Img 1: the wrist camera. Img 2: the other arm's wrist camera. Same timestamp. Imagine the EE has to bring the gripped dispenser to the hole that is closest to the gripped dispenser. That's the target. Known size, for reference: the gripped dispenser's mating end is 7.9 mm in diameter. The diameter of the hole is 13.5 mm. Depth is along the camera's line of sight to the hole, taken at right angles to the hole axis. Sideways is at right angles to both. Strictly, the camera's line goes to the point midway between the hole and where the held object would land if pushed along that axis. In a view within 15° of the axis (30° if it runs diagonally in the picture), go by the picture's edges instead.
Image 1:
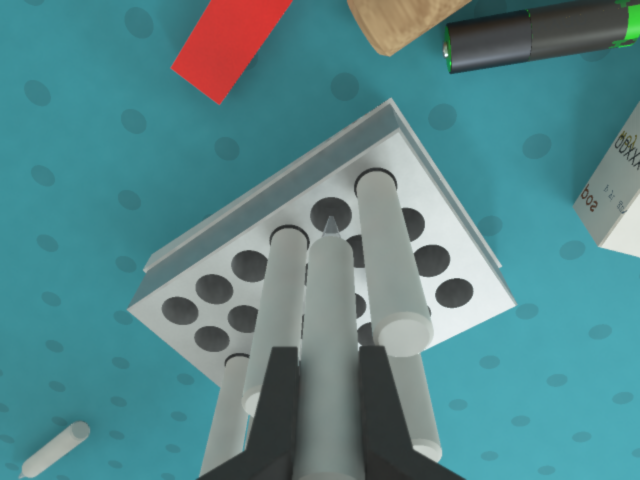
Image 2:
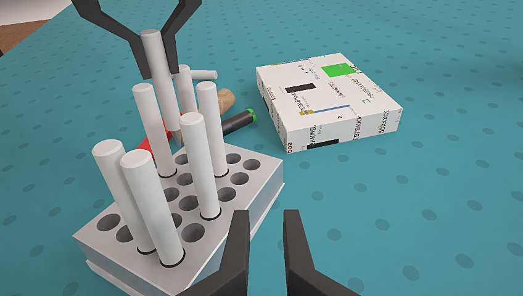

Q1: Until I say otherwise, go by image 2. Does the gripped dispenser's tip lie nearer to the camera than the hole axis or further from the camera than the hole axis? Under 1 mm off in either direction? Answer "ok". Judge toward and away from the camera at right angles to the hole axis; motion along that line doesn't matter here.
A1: Further
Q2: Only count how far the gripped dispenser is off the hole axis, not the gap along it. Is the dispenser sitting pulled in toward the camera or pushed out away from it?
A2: Pushed out away from the camera, 4.0 mm.
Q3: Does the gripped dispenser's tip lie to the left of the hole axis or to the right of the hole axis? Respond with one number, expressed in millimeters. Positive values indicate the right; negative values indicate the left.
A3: -0.3
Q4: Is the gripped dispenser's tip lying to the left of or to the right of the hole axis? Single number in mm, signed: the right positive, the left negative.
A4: -0.3
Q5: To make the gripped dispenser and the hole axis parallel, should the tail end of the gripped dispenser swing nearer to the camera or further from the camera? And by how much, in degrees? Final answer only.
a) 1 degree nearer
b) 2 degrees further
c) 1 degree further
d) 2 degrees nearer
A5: b
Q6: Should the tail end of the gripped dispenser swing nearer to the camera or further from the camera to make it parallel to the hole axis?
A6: Further
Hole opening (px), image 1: (331,215)
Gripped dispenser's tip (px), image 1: (331,217)
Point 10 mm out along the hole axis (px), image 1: (331,231)
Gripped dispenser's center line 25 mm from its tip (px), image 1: (330,268)
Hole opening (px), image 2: (183,159)
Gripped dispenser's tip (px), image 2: (179,147)
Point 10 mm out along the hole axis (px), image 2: (180,148)
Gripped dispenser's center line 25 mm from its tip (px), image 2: (172,119)
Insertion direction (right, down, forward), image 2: [0.04, 0.81, 0.59]
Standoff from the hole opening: 8.8 mm
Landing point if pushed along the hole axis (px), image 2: (182,156)
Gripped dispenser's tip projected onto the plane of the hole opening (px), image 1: (331,204)
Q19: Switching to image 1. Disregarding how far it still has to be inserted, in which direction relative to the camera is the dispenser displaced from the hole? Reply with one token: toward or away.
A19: toward
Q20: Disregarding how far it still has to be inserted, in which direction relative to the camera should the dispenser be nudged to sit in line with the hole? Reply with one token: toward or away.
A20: away
